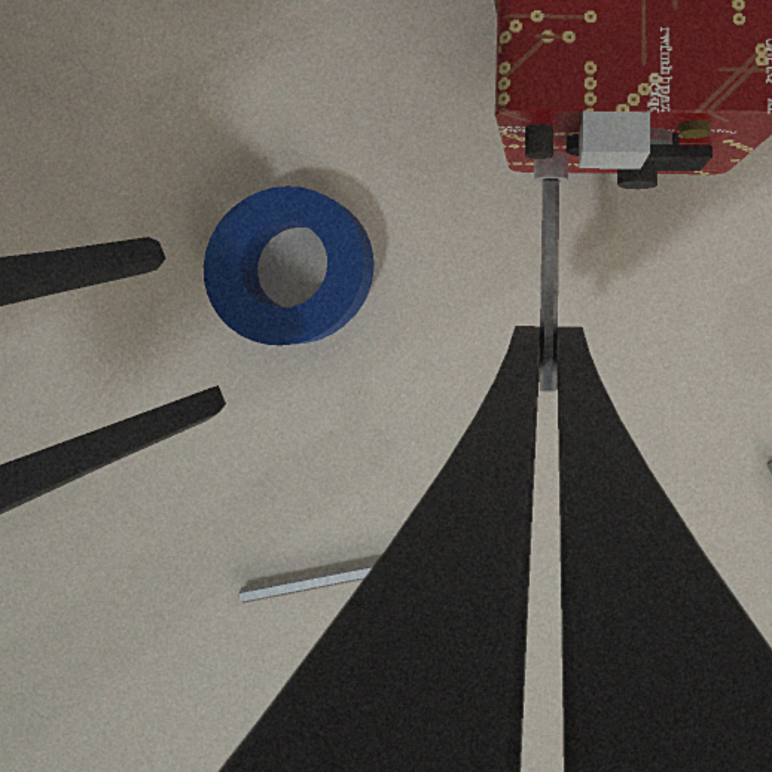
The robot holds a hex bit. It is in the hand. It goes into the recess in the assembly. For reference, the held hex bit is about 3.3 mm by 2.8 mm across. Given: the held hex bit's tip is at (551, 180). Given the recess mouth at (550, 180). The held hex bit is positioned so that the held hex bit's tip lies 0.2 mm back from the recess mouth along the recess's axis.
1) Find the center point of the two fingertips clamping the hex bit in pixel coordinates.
(548, 342)

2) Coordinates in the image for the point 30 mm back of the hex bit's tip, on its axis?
(548, 341)

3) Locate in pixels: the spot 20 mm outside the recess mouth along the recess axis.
(549, 285)

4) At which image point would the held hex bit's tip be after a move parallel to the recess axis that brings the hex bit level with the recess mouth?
(551, 180)

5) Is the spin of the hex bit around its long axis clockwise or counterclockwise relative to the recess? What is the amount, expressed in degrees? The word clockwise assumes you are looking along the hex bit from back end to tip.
Can't tell exactly from this view: probably between 12° clockwise and 28° counterclockwise. I'd look again from closer, or from another side.
